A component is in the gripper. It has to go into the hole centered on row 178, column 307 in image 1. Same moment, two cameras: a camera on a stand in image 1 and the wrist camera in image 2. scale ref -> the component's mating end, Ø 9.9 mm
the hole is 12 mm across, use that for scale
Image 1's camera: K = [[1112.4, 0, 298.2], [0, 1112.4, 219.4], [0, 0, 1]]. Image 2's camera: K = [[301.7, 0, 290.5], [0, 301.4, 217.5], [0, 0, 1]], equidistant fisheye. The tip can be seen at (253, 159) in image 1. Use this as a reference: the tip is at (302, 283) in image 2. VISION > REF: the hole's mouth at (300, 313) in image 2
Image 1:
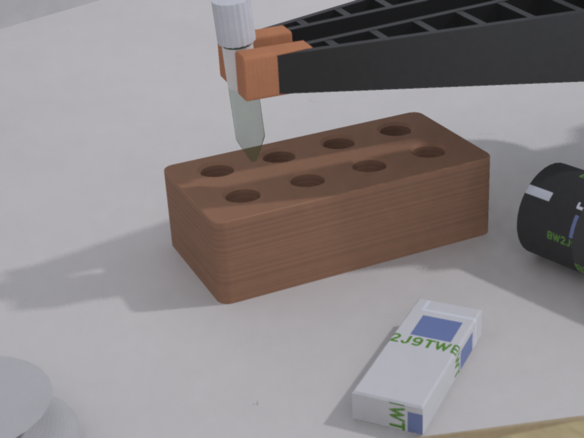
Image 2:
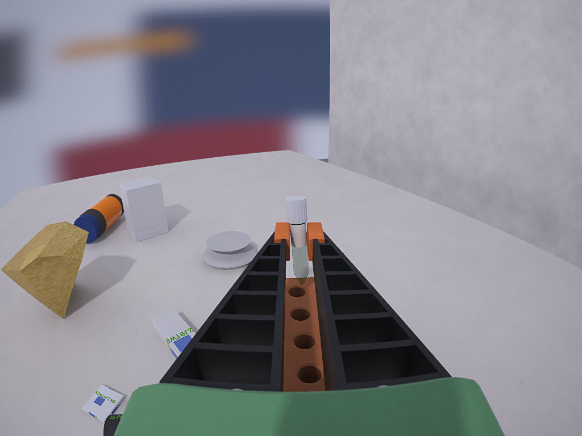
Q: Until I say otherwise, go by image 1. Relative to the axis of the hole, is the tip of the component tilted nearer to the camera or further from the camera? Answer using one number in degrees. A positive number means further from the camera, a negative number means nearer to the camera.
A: 6
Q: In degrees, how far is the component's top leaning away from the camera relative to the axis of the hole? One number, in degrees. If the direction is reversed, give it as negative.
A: -6
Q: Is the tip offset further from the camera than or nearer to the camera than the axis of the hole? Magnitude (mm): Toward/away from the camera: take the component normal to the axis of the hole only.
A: Nearer, 4 mm
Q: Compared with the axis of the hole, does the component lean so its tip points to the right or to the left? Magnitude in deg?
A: Right, 3°
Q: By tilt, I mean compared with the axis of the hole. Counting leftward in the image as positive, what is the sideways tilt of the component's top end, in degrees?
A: 3°
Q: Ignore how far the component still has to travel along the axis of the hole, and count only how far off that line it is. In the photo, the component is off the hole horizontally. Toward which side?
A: The left side
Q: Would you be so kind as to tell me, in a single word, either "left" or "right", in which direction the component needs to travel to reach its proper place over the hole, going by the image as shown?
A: right
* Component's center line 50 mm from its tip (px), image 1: (234, 22)
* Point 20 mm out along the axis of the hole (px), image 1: (304, 124)
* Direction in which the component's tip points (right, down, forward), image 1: [0.10, 0.84, 0.53]
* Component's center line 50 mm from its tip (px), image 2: (296, 211)
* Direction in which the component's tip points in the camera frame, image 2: [0.08, 0.95, 0.29]
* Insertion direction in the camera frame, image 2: [0.00, 0.93, 0.38]
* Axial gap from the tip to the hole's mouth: 10 mm
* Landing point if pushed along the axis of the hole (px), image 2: (301, 295)
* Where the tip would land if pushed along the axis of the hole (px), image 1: (255, 186)
